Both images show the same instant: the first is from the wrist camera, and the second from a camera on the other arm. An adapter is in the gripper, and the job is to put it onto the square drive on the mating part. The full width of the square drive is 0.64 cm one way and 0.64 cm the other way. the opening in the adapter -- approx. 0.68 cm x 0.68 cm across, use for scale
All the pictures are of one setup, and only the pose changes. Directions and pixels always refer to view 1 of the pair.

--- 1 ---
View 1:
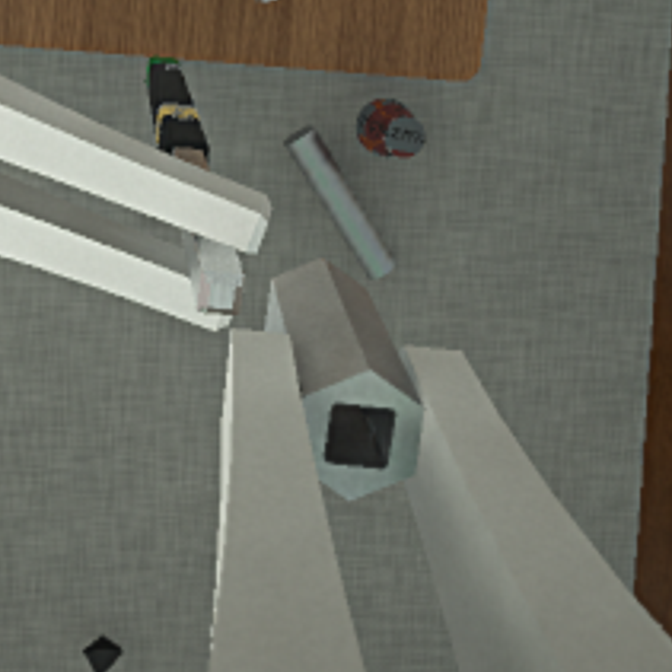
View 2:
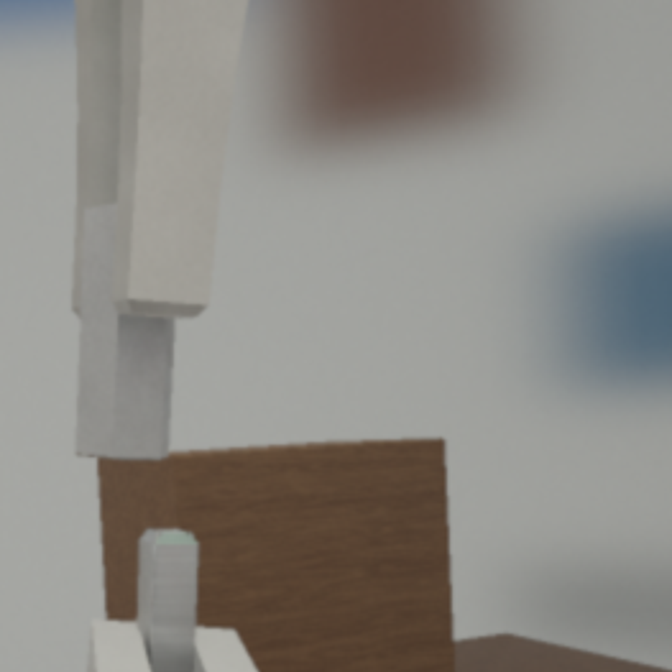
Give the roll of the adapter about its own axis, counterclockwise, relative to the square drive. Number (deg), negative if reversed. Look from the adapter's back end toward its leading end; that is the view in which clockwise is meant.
0

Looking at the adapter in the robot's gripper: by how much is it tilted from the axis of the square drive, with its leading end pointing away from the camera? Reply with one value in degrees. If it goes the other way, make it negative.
1

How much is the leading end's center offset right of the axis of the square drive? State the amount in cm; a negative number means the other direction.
1.15

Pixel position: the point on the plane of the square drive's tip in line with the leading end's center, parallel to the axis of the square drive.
(302, 282)

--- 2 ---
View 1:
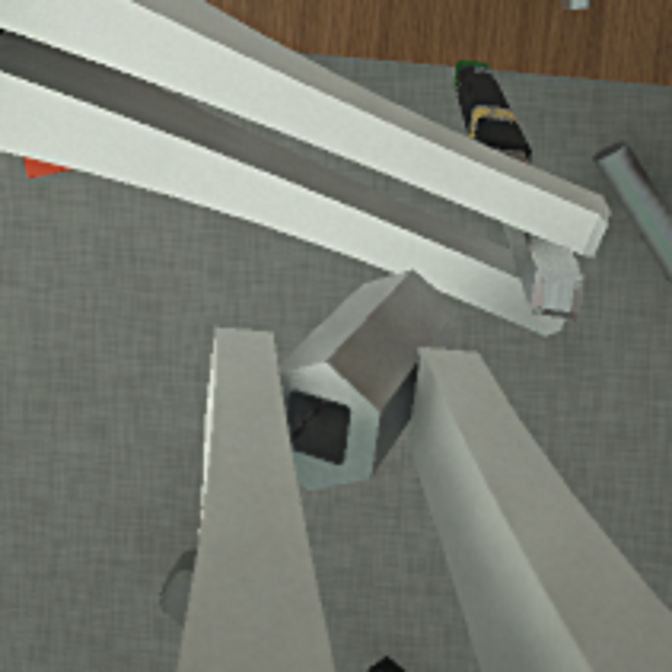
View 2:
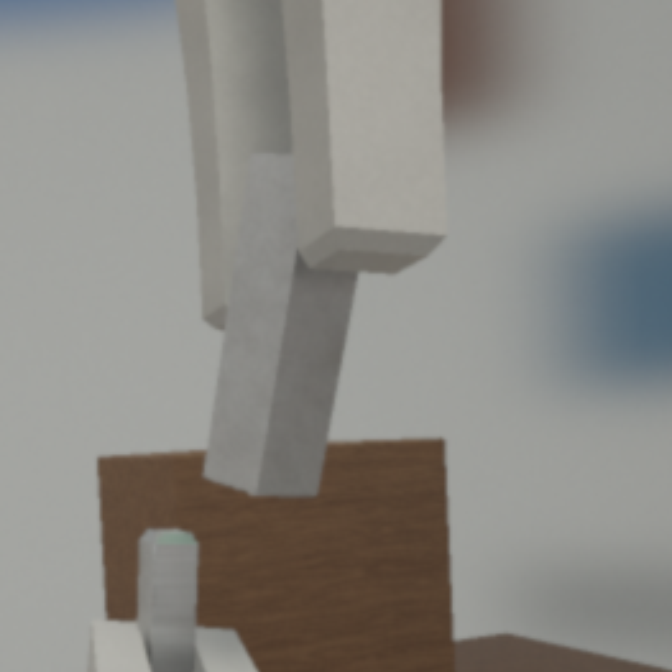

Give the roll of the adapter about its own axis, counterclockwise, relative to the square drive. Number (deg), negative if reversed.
0

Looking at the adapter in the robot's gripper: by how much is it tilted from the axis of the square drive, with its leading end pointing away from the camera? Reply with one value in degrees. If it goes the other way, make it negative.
5

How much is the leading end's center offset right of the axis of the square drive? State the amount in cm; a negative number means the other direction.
-1.99

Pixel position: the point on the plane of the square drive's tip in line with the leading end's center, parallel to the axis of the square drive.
(405, 299)

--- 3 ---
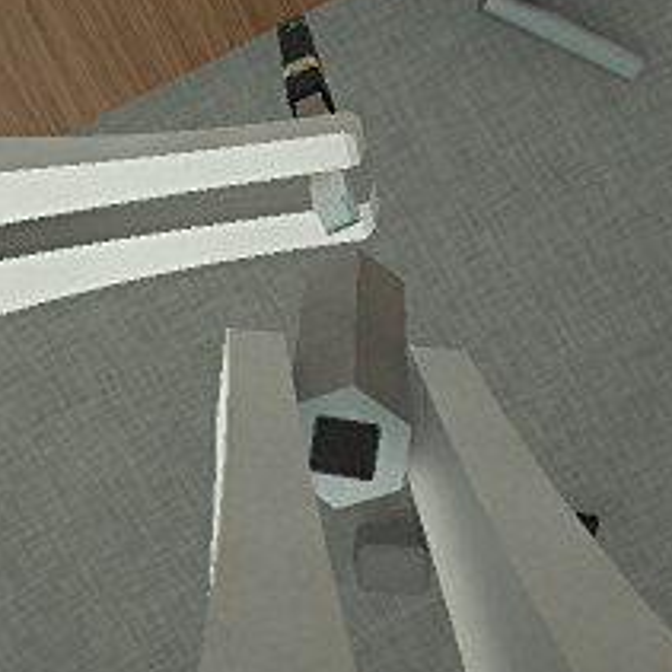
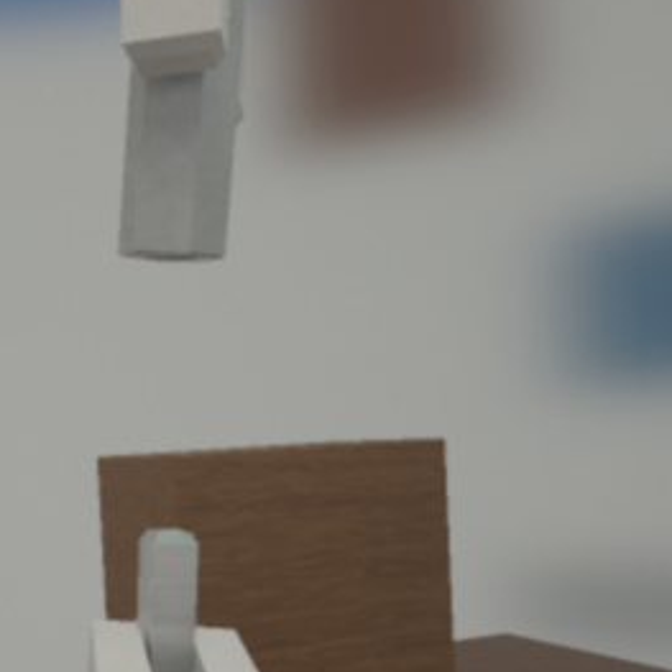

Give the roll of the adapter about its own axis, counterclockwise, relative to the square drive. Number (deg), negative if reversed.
-31

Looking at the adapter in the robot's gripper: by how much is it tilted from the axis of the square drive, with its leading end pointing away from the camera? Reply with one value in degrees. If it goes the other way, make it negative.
-2

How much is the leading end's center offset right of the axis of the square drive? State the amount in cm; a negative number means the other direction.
-0.08

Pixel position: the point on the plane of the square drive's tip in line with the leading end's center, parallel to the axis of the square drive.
(331, 209)

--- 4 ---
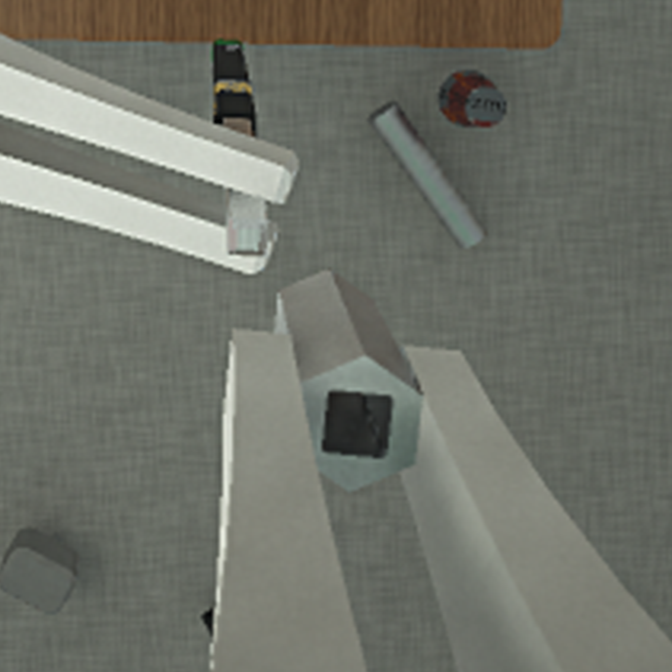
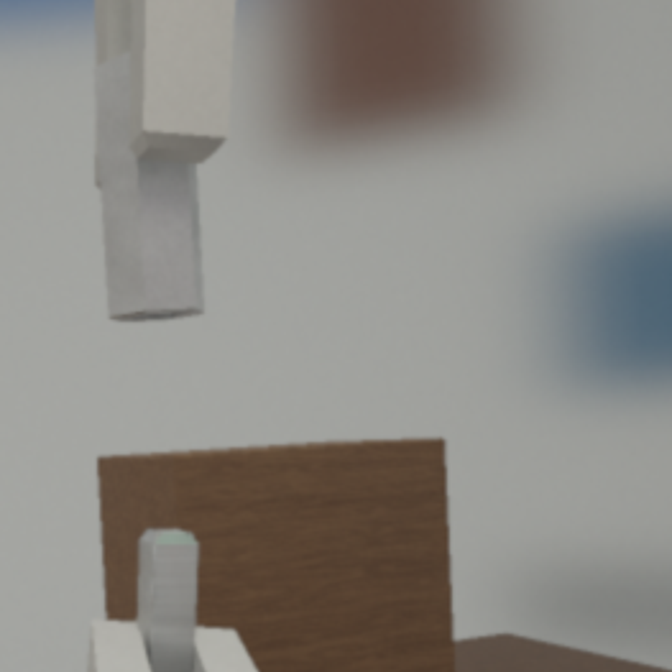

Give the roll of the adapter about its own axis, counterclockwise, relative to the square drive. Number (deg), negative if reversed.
-3

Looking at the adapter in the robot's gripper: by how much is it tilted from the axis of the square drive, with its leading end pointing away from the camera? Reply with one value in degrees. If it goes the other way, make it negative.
6

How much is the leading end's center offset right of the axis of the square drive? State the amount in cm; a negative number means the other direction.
0.86

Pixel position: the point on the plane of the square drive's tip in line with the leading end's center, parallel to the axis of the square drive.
(303, 246)
